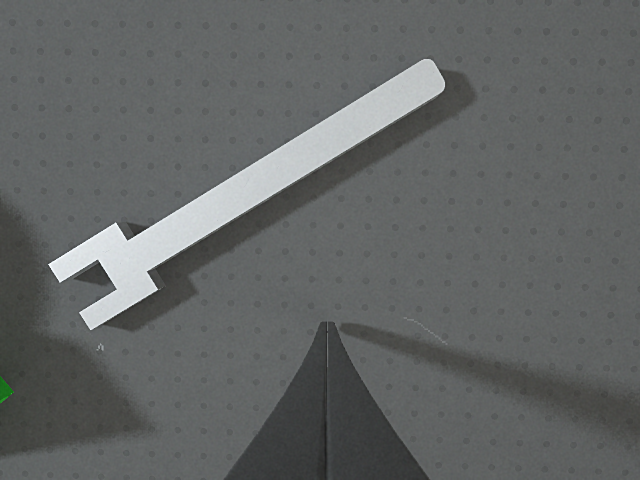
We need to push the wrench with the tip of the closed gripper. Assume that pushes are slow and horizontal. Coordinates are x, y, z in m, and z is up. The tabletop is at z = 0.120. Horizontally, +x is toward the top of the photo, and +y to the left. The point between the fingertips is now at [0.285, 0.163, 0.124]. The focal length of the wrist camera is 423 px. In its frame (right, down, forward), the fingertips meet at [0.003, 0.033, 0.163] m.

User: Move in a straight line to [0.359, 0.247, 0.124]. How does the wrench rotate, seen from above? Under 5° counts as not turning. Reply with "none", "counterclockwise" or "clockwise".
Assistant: clockwise

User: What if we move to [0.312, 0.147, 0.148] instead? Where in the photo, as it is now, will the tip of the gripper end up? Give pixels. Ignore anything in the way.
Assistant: [377, 263]

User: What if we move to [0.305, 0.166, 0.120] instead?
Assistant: [320, 273]
